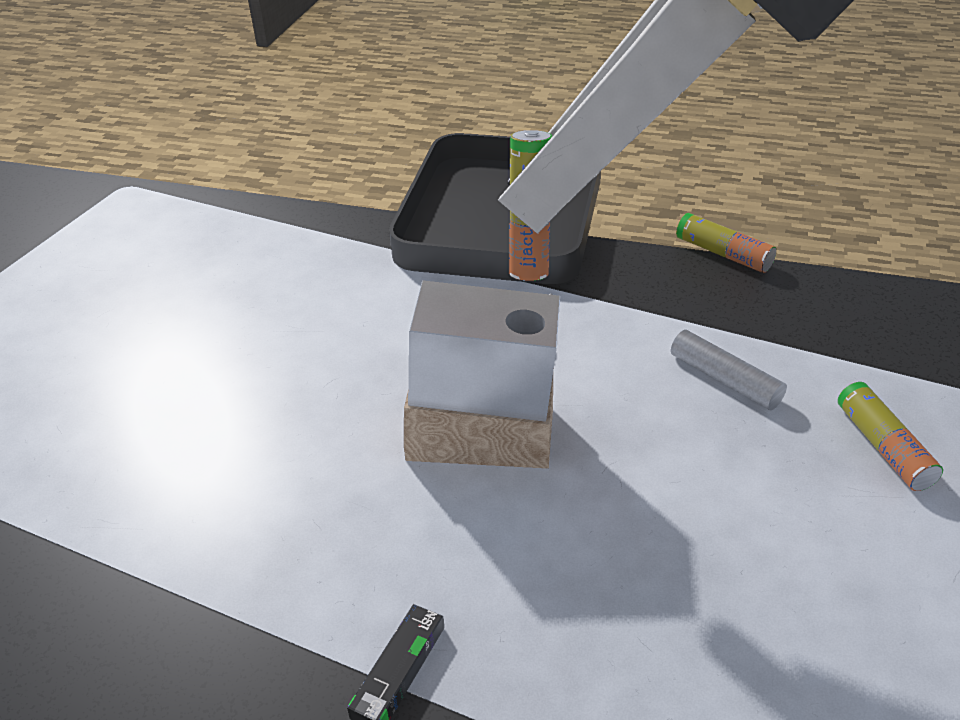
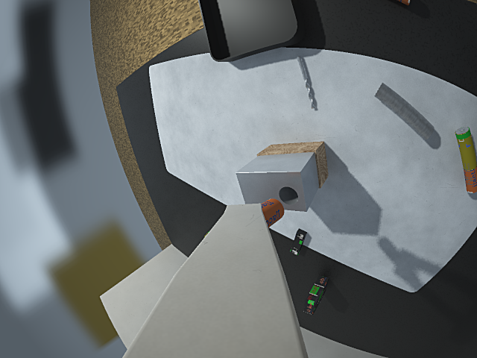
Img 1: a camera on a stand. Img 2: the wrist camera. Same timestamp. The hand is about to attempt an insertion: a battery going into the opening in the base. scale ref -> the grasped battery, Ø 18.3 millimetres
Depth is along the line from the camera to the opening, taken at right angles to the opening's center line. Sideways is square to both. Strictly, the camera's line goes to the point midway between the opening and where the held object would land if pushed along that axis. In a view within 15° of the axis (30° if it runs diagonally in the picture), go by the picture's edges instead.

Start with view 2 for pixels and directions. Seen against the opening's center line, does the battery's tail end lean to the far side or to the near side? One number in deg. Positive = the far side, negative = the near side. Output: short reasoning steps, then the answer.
Tip at [274, 209]
10 mm back along its center line: [267, 213]
If it were straight, that would be at [269, 216]
The difference has a component of 1.0 px to the near side
At about 0.89 px/mm, that's 1.0 / 0.89 = 1.1 mm
Its tail end leans asin(1.1 / 10) = 6° that way, so its tip points to the far side
Answer: -6
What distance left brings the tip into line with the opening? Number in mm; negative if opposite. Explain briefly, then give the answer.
Tip at [274, 209], opening at [288, 196]
Gap along the axis ≈ 26.4 mm
Pushed straight in, it lands at [286, 192]
Its miss has a component of 3.0 px left
Scale that way ≈ 1.09 px/mm
Offset = 3.0 / 1.09 = 2.8 mm
Answer: -2.8
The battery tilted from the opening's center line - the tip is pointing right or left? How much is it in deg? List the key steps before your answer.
Tip at [274, 209]
10 mm back along its center line: [267, 213]
If it were straight, that would be at [269, 216]
The difference has a component of 2.7 px left
At about 1.29 px/mm, that's 2.7 / 1.29 = 2.1 mm
Its tail end leans asin(2.1 / 10) = 12° that way, so its tip points right
Answer: 12° right
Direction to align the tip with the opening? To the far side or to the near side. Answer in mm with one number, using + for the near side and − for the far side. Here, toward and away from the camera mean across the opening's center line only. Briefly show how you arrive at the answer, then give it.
View 2: tip at [274, 209], opening at [288, 196]
View 1: tip at [528, 273], opening at [525, 321]
Let g be the gap along the axis, d the offset away from view 2's camera, and s the offset to the right in view 2
s ≈ -2.8 mm
In view 2 it looks 15.0 mm out along the axis: 0.63 g + 0.78 d + 0.01 s = 15.0
In view 1 it looks 22.6 mm out along the axis: 0.78 g - 0.48 d - 0.4 s = 22.6
Solving: g = 26.3 mm, d = -2.0 mm
Answer: -2.0
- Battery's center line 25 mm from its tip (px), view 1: [529, 222]
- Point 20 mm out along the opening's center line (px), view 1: [529, 288]
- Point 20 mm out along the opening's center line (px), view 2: [279, 208]
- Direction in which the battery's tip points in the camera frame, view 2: [0.67, -0.23, 0.70]
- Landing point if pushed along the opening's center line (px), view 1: [523, 317]
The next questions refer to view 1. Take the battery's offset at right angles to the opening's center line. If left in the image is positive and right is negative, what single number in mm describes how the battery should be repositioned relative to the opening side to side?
-0.9 mm
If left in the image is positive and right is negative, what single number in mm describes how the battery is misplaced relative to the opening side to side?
+0.9 mm
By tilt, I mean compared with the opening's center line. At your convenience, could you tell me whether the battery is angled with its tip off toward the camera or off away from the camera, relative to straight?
Toward
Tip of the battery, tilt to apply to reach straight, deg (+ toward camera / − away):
-13°
